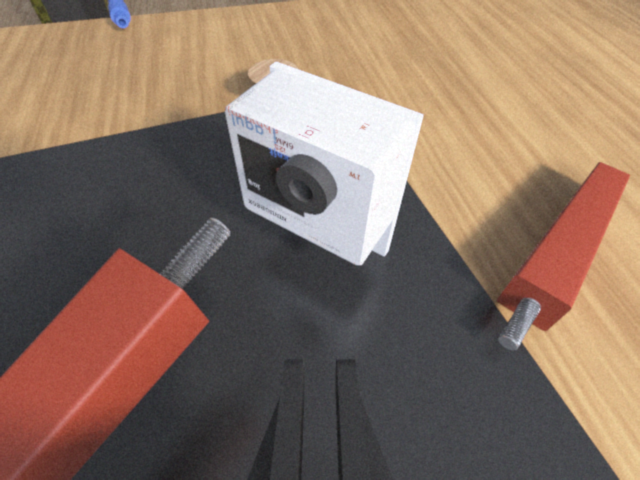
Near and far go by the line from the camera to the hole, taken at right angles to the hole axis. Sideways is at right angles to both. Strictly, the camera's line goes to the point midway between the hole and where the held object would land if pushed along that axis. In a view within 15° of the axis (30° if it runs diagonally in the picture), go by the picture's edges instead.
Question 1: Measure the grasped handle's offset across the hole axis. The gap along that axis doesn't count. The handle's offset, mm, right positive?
-10.6 mm
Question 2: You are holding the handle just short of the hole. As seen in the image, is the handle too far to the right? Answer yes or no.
No
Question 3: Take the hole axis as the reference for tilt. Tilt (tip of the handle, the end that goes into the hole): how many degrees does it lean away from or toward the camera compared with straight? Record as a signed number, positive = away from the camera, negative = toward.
-6°
